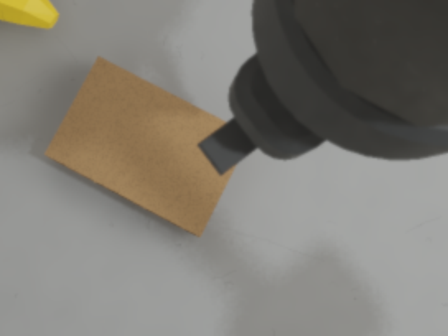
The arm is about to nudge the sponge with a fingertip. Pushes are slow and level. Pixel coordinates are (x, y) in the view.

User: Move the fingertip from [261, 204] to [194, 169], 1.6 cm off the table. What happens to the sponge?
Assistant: It slides along with almost no turn.
